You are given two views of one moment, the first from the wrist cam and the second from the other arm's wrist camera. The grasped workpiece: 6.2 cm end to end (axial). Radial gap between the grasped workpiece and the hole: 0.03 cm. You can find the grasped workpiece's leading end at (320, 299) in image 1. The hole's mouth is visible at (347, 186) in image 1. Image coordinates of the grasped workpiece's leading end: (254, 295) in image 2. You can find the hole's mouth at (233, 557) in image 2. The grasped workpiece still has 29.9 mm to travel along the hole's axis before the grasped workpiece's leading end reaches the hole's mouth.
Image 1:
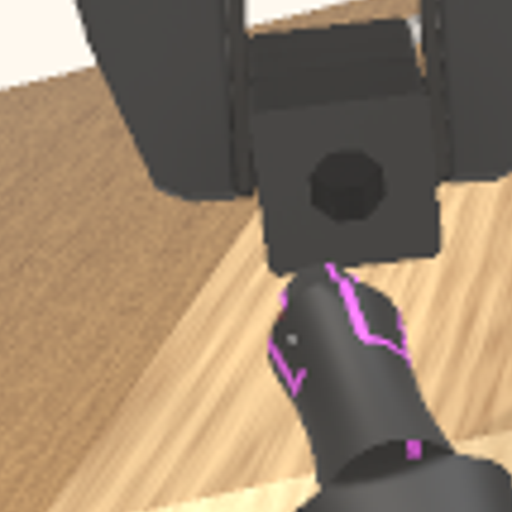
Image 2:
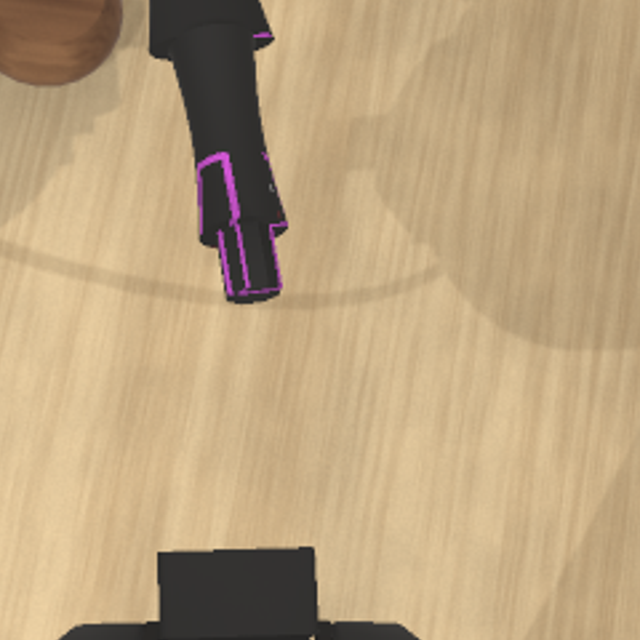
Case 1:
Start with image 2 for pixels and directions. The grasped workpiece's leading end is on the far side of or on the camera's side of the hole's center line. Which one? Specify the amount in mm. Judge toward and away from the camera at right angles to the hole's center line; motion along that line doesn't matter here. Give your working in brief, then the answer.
Image 2: leading end at (254, 295), hole at (233, 557)
Image 1: leading end at (320, 299), hole at (347, 186)
Let g be the gap along the axis, d the offset away from image 2's camera, and s the offset to the right in image 2
s ≈ 3.6 mm
In image 2 it looks 30.1 mm out along the axis: 1.0 g - 0.09 d = 30.1
In image 1 it looks 8.8 mm out along the axis: 0.39 g + 0.92 d - 0.07 s = 8.8
Solving: g = 29.8 mm, d = -2.8 mm
Answer: Camera's side, 2.8 mm
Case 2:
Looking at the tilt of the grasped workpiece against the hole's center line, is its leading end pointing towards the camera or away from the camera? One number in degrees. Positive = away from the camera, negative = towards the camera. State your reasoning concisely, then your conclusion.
Leading end at (254, 295)
30 mm back along its center line: (215, 69)
If it were straight, that would be at (244, 66)
The difference has a component of 0.1 px away from the camera
At about 3.76 px/mm, that's 0.1 / 3.76 = 0.0 mm
Its tail end leans asin(0.0 / 30) = 0° that way
Answer: 0
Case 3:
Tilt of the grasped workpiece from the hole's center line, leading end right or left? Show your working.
Leading end at (254, 295)
30 mm back along its center line: (215, 69)
If it were straight, that would be at (244, 66)
The difference has a component of 28.9 px left
At about 7.99 px/mm, that's 28.9 / 7.99 = 3.6 mm
Its tail end leans asin(3.6 / 30) = 7° that way, so its leading end points right
Answer: Right
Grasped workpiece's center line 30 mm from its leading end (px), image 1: (390, 485)
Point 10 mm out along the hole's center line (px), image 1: (353, 229)
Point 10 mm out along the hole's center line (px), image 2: (230, 468)
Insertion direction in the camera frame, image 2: [0.03, 0.95, -0.30]
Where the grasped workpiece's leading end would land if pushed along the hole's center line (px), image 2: (265, 553)
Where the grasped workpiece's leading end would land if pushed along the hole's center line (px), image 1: (307, 160)
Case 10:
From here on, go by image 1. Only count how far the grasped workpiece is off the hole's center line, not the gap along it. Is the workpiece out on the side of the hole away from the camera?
No
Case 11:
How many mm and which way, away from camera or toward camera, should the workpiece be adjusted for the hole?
3.1 mm away from the camera.
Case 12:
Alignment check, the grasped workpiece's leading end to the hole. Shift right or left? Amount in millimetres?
Right, 3.4 mm
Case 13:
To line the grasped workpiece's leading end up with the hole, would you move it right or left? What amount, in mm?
Right, 3.4 mm
